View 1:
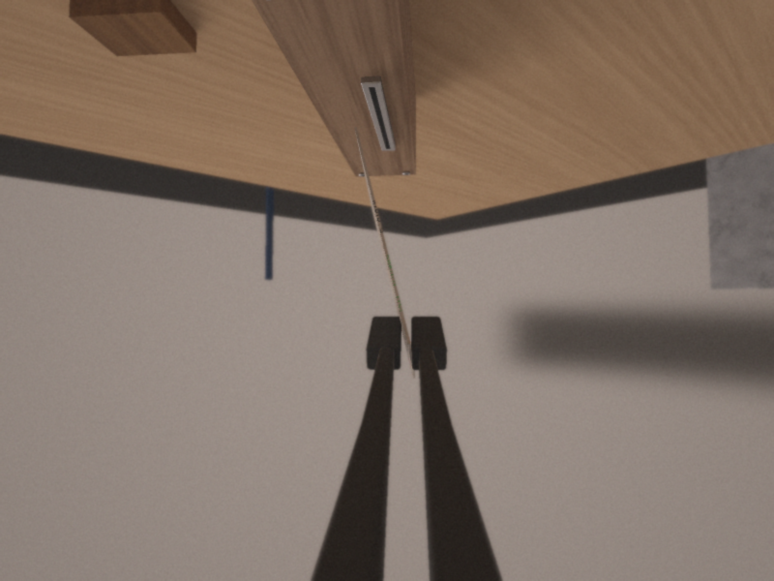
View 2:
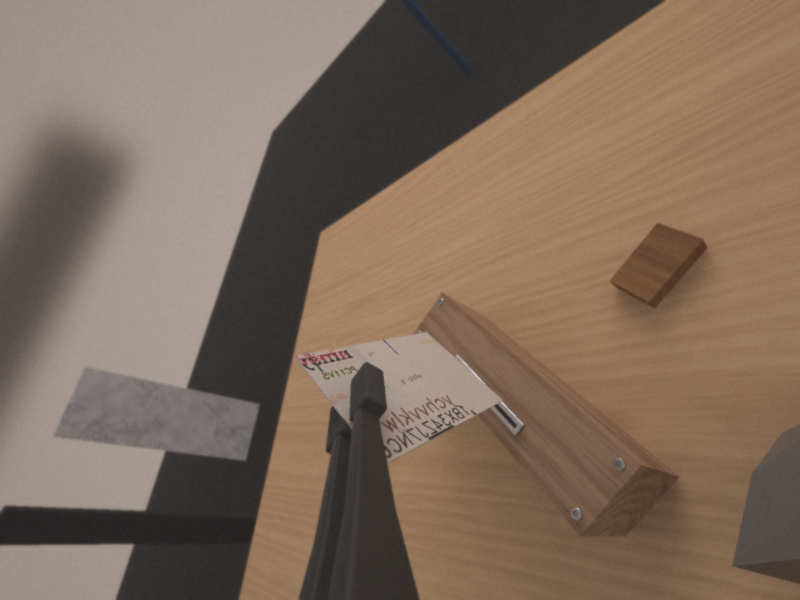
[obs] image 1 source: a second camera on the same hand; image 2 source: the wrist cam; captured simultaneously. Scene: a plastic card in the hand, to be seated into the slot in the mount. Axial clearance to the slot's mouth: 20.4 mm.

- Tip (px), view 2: (461, 364)
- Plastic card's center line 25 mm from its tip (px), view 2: (433, 373)
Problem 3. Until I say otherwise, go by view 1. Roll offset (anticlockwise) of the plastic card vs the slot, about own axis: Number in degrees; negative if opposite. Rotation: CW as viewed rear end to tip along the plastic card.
-3
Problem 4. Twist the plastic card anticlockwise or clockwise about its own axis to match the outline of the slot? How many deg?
3° anticlockwise
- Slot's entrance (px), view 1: (381, 123)
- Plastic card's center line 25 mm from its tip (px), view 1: (377, 221)
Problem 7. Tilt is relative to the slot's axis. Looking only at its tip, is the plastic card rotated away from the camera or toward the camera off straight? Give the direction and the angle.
Away from the camera, 23°
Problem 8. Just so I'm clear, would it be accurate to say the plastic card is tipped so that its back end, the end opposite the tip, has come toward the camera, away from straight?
Yes
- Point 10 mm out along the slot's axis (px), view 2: (471, 386)
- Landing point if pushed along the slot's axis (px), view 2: (485, 373)
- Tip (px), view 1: (365, 174)
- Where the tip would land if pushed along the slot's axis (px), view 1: (365, 129)
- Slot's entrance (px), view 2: (482, 390)
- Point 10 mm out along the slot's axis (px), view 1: (381, 146)
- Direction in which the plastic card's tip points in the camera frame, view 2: [0.64, -0.03, 0.77]
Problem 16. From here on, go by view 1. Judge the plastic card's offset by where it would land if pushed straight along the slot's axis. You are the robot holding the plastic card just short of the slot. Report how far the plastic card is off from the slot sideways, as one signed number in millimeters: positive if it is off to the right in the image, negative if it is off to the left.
-6.7 mm
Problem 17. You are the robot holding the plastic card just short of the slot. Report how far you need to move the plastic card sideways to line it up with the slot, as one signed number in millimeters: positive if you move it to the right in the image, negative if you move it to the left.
+6.7 mm
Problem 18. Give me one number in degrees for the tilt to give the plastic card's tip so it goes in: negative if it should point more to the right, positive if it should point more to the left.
-11°
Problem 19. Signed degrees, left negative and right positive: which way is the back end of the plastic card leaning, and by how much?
+11°
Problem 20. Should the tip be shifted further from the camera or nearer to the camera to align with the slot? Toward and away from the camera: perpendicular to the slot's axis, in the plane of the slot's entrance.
Nearer
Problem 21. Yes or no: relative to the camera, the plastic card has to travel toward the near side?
Yes
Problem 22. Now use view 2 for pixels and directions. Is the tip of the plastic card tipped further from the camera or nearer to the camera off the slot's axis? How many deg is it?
15° further
